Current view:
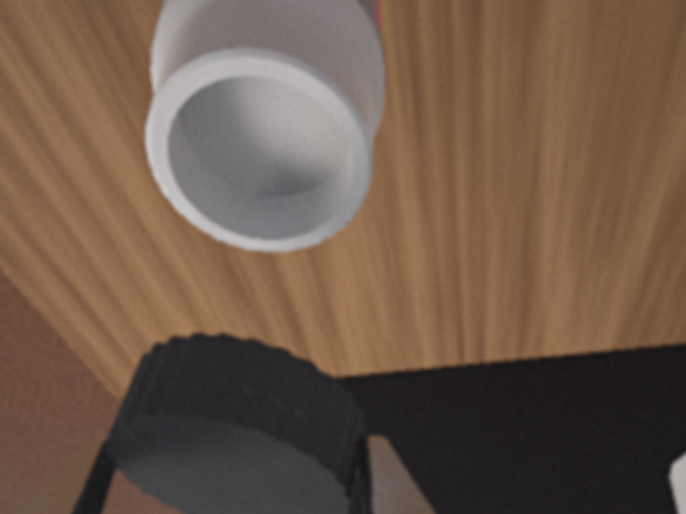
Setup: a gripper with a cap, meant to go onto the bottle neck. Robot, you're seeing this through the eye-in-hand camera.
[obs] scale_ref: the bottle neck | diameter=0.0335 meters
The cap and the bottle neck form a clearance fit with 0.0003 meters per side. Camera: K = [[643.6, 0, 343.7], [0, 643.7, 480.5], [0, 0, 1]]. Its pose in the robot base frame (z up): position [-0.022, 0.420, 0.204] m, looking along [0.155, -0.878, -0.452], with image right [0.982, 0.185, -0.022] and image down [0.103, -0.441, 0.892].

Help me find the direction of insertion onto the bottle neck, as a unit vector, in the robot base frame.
[0.00, 0.00, -1.00]
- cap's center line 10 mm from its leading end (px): (235, 463)
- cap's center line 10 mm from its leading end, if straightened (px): (246, 464)
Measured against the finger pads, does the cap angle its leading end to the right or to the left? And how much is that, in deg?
right, 12 degrees
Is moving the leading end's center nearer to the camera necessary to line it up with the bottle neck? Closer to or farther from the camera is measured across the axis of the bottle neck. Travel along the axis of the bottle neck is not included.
yes
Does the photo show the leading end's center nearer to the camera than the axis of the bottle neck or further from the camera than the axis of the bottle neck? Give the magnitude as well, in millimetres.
further, 23.4 mm
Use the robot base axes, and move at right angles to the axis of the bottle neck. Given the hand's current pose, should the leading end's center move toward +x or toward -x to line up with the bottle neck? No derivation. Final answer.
-x
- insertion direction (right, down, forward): [0.02, -0.89, 0.45]
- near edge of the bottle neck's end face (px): (271, 60)
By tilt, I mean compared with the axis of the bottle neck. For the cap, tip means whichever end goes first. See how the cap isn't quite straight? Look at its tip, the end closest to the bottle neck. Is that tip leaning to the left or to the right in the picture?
Right
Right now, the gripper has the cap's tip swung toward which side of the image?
Right
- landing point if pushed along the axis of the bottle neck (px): (264, 282)
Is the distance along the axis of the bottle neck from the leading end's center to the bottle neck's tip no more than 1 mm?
no
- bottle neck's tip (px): (260, 168)
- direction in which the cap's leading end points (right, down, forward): [0.19, -0.87, 0.45]
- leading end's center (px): (251, 410)
